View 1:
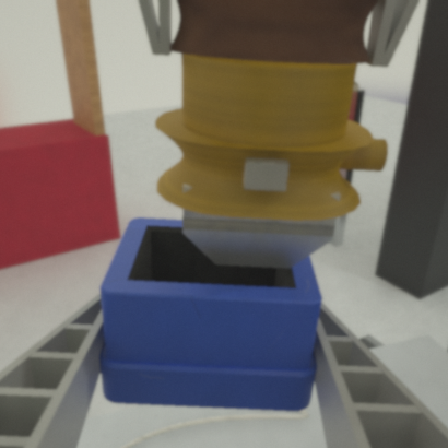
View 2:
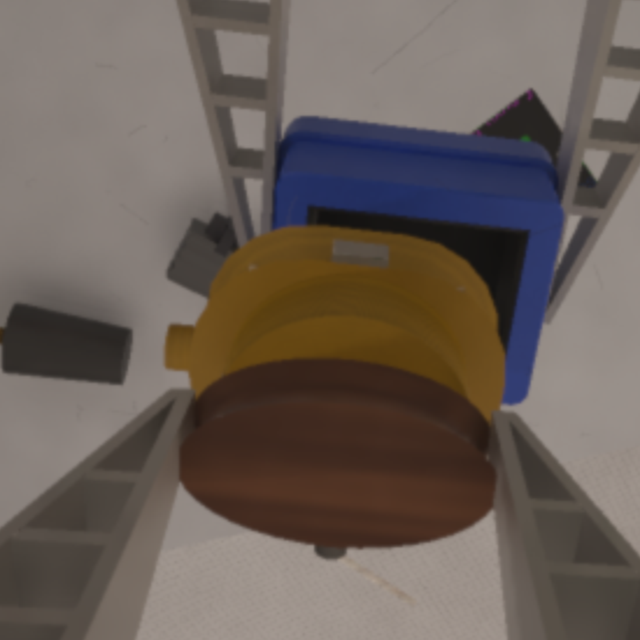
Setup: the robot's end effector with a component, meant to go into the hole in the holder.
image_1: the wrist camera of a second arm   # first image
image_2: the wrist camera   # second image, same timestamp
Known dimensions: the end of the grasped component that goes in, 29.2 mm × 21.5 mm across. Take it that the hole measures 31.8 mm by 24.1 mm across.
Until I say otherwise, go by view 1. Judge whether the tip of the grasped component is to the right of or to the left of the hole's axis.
Right
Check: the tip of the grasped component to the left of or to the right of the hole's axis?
Right
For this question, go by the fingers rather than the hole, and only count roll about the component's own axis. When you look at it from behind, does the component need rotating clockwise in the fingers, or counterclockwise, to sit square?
counterclockwise
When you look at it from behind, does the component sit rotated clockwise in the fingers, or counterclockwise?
clockwise
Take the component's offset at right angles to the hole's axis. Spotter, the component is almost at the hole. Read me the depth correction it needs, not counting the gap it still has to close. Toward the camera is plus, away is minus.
+0.9 mm
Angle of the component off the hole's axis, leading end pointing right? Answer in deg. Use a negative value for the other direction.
0
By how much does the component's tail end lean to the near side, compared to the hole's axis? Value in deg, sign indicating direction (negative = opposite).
0
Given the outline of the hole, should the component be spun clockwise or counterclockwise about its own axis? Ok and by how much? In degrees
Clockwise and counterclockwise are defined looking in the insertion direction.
0°
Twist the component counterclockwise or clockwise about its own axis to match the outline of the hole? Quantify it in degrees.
0°
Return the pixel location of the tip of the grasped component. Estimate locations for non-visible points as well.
(252, 253)
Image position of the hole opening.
(214, 253)
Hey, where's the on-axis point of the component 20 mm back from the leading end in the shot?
(259, 166)
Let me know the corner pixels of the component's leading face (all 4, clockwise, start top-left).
(217, 240), (285, 243), (290, 268), (215, 264)
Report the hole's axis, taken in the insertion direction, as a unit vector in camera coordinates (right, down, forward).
[-0.05, 0.86, 0.51]
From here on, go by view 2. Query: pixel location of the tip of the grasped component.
(354, 294)
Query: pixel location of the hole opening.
(409, 296)
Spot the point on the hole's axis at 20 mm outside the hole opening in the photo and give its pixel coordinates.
(410, 354)
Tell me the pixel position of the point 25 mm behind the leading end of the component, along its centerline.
(348, 369)
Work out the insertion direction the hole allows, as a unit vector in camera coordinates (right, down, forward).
[0.00, -0.47, 0.88]
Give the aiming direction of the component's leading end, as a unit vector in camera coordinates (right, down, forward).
[0.00, -0.47, 0.88]
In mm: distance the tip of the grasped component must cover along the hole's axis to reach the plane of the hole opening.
0.2 mm
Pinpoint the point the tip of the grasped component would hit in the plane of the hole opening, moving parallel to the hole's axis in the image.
(354, 294)
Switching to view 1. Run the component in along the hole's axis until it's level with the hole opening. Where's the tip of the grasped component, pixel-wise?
(251, 254)
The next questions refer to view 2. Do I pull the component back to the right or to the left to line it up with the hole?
right
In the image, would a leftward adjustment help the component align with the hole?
No
